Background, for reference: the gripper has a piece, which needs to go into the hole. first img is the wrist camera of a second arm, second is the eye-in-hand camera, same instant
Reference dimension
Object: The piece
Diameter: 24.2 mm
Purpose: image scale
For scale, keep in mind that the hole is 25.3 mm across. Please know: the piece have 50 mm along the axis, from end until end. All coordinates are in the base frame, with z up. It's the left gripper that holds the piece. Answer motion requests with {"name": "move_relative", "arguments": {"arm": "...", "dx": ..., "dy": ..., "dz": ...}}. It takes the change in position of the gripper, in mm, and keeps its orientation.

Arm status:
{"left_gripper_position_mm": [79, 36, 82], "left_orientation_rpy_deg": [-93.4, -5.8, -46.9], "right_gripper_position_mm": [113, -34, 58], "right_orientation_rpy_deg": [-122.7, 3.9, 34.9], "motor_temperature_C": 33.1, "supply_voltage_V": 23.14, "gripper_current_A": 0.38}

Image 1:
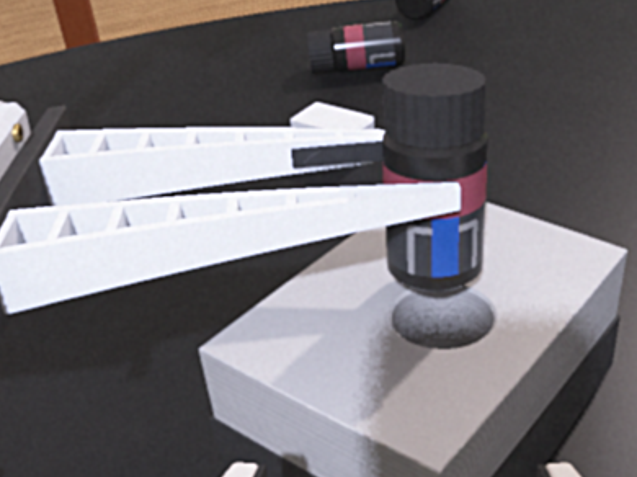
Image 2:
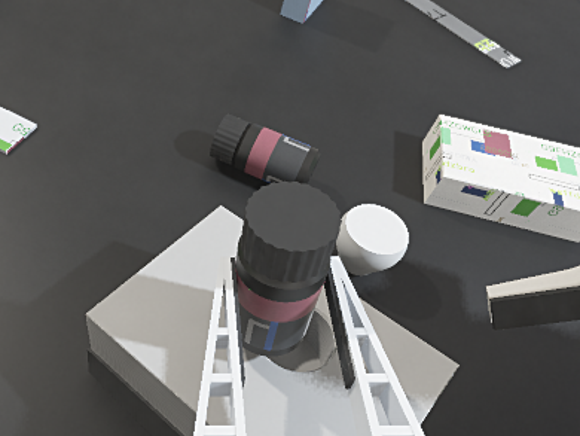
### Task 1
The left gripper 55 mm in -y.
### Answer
{"name": "move_relative", "arguments": {"arm": "left", "dx": 0, "dy": -55, "dz": 0}}
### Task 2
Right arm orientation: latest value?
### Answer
[-122.7, 3.9, 34.9]
